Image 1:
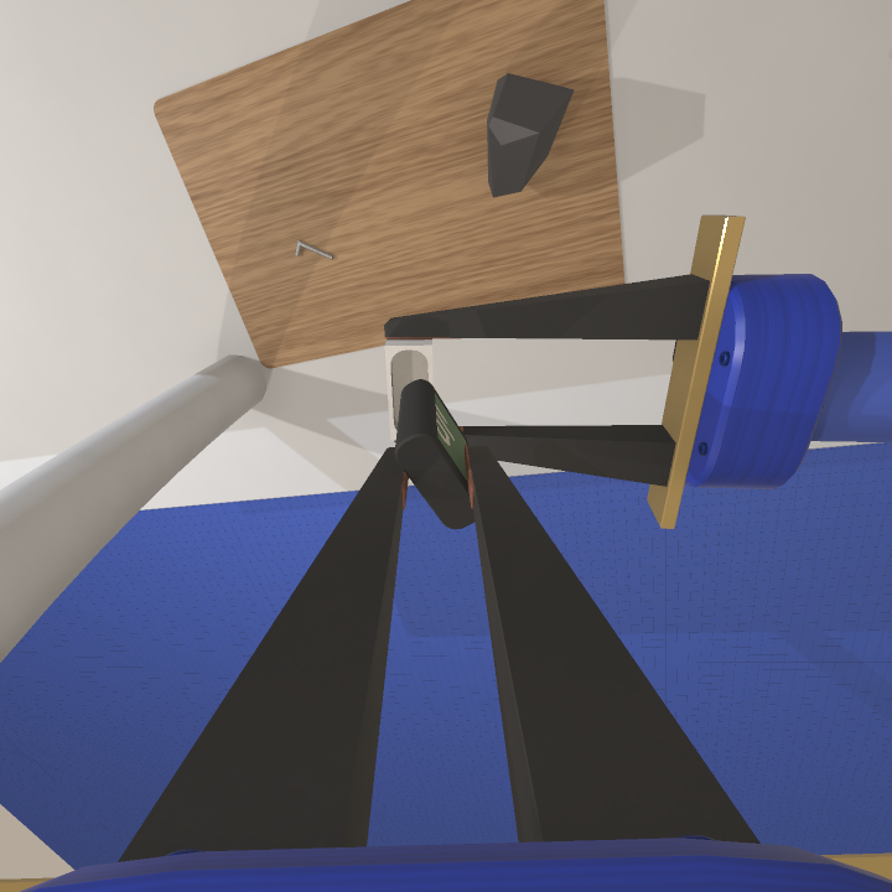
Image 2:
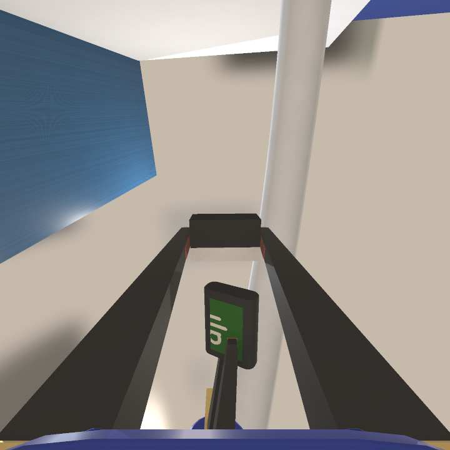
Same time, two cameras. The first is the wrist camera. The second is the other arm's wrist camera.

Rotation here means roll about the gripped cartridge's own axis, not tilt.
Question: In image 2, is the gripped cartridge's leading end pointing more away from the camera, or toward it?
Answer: toward
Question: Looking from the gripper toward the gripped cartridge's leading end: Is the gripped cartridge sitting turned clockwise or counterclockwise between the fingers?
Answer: counterclockwise
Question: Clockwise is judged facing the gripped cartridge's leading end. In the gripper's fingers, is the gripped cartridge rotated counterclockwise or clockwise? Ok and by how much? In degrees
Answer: clockwise, 30.2°
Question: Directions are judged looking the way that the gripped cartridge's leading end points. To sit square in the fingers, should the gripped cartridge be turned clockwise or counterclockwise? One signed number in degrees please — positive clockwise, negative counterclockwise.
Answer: +30.2
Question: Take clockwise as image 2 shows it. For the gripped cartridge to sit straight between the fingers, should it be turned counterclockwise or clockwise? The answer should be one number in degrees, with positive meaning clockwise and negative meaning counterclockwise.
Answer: -30.2
